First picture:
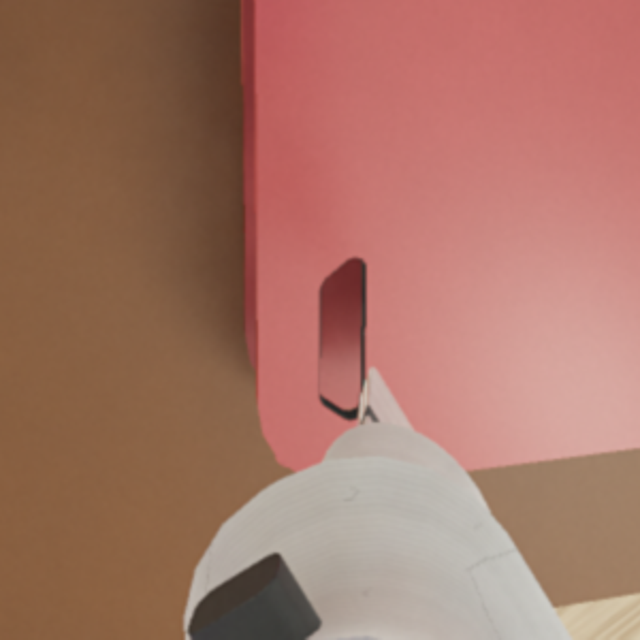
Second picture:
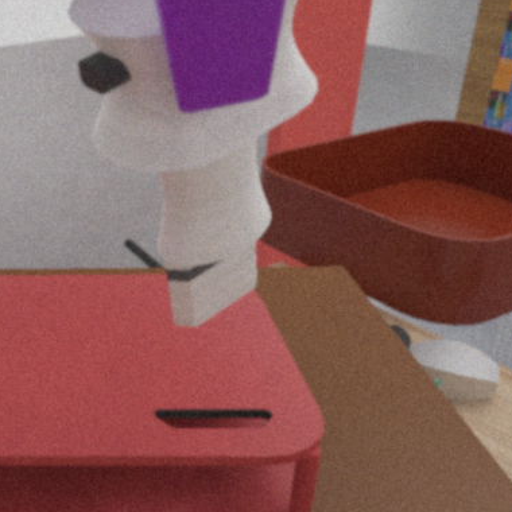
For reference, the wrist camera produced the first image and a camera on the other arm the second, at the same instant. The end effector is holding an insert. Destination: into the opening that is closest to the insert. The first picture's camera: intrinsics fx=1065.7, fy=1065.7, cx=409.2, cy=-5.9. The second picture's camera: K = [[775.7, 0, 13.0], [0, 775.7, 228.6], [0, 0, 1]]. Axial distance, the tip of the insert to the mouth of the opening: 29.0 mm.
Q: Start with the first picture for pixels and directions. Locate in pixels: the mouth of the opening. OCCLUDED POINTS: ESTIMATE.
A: (342, 341)
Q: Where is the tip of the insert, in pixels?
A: (409, 449)
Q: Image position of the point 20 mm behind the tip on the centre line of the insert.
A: (409, 525)
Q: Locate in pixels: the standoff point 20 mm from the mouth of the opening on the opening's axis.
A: (368, 414)
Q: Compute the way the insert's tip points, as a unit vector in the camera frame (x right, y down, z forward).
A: [0.00, 0.00, 1.00]
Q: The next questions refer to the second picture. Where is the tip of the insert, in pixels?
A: (220, 302)
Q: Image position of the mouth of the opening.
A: (214, 418)
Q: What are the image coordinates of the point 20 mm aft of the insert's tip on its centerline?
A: (214, 234)
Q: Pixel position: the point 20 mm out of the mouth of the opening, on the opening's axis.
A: (221, 346)
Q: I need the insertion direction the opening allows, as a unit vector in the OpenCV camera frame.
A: [0.02, 0.91, 0.41]
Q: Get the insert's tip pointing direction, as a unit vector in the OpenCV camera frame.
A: [0.22, 0.77, 0.60]
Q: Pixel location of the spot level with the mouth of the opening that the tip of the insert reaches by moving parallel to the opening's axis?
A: (210, 408)
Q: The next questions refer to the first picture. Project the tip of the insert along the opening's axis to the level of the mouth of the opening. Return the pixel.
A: (365, 338)
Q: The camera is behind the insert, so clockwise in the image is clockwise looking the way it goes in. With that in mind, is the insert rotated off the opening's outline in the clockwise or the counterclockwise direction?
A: It's rotated off in the counterclockwise direction.
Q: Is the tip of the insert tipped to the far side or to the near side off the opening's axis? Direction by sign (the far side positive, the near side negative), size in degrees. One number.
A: 15.3
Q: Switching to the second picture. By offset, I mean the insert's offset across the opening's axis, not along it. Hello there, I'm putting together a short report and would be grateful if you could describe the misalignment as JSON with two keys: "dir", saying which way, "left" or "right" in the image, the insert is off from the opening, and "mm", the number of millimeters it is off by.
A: {"dir": "left", "mm": 1.1}
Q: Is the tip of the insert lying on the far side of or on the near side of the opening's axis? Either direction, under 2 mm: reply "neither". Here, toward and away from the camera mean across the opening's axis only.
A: far side
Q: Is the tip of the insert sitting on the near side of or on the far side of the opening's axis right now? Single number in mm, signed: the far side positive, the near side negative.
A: 3.5
